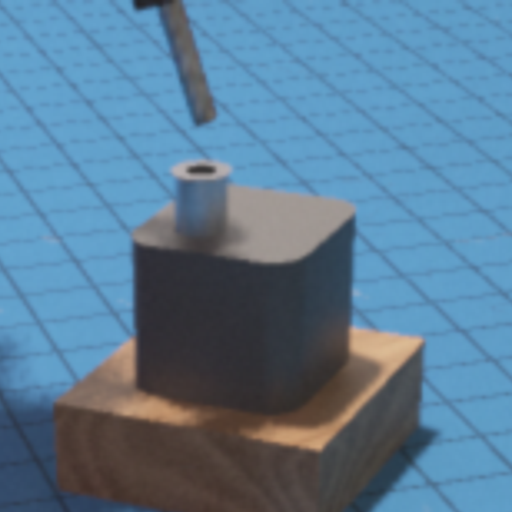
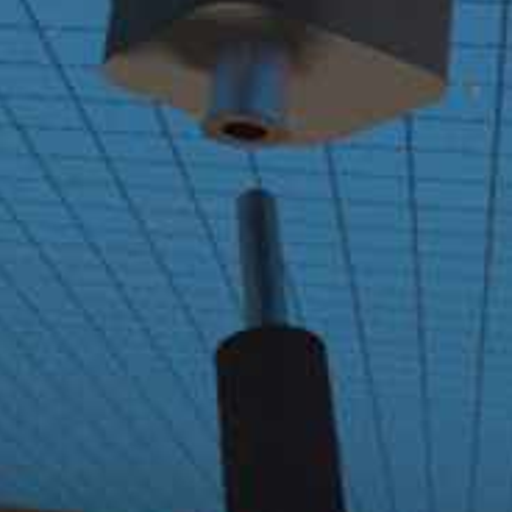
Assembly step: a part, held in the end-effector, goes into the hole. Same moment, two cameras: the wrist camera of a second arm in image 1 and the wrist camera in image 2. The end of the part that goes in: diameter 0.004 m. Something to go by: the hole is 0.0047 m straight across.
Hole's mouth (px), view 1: (201, 170)
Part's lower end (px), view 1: (206, 122)
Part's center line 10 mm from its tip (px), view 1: (185, 54)
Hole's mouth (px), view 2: (244, 130)
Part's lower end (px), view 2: (255, 196)
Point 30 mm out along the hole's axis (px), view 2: (209, 426)
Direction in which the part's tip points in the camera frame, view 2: [0.02, -0.77, 0.64]
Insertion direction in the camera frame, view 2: [0.16, -0.92, 0.37]
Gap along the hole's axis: 0.0064 m
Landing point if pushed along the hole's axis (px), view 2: (262, 136)
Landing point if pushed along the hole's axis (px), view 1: (206, 166)
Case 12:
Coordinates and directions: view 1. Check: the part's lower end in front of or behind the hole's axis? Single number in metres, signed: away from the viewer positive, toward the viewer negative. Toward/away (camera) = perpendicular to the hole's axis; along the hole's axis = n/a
+0.0020
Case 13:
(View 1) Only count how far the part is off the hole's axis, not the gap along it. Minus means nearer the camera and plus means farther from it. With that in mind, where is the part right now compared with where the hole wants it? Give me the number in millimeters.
+2.0 mm
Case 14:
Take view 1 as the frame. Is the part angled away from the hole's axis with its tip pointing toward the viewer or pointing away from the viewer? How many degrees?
7° toward
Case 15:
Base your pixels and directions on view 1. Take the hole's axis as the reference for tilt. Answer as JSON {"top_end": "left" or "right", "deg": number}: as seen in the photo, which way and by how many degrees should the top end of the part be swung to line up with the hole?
{"top_end": "right", "deg": 18}
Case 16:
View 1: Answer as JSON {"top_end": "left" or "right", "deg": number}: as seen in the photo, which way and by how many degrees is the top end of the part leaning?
{"top_end": "left", "deg": 18}
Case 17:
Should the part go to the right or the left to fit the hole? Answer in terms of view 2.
It should go to the left.
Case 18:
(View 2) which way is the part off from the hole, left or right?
right
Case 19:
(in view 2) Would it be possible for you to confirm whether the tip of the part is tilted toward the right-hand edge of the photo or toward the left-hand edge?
It is tilted toward the left-hand edge.
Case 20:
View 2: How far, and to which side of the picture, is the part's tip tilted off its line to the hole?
9° to the left
